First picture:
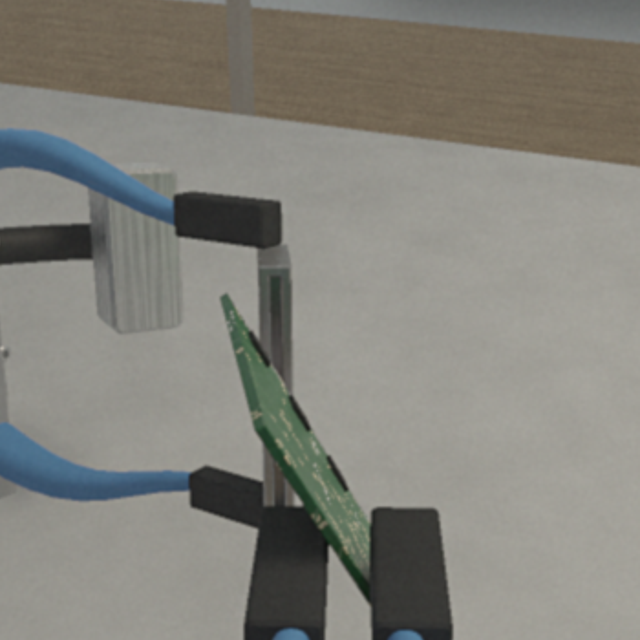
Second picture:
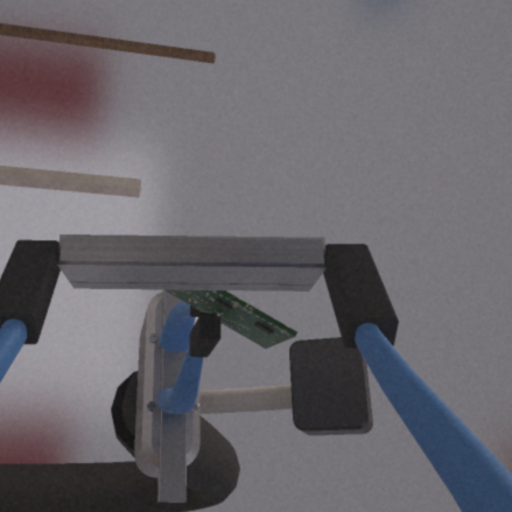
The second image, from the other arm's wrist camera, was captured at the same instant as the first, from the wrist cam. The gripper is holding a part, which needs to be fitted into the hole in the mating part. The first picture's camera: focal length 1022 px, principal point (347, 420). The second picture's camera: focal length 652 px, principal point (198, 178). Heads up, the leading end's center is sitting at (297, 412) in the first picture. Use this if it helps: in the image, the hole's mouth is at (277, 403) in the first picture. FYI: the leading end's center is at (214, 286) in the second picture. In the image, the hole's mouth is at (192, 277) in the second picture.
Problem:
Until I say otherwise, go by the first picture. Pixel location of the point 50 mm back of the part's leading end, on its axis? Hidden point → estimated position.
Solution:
(344, 537)
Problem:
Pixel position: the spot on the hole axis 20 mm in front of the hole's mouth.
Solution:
(281, 438)
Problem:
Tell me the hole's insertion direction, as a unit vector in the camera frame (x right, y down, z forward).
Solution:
[-0.10, -0.35, 0.93]
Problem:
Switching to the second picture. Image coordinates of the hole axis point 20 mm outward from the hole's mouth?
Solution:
(191, 294)
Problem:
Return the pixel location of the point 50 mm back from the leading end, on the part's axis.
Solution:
(205, 306)
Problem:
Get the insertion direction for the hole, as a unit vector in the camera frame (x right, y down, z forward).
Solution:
[0.01, -0.39, -0.92]
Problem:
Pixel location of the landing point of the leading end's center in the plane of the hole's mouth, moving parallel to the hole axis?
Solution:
(217, 265)
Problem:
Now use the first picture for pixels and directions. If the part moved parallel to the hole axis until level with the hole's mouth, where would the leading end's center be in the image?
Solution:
(291, 374)
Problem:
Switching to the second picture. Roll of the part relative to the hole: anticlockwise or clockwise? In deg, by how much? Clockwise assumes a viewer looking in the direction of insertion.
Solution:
anticlockwise, 29°
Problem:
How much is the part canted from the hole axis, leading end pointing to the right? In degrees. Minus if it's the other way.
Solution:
1
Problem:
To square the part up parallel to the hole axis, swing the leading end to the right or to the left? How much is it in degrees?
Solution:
left, 1°
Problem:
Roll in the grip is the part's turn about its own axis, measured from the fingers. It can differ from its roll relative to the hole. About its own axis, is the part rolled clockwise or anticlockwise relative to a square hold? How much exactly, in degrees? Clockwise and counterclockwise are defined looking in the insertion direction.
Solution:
anticlockwise, 29°
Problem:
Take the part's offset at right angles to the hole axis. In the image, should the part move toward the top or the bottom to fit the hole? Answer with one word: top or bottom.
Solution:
bottom
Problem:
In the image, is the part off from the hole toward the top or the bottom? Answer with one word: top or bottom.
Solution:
top
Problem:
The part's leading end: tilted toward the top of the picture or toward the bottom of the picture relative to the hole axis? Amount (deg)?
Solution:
down, 5°
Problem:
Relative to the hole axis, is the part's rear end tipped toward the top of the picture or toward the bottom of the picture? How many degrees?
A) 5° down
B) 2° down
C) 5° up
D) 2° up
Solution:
C
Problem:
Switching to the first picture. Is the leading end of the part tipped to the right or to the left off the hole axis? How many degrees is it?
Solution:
left, 5°
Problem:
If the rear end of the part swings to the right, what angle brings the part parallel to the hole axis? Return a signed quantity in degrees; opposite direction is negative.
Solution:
-5
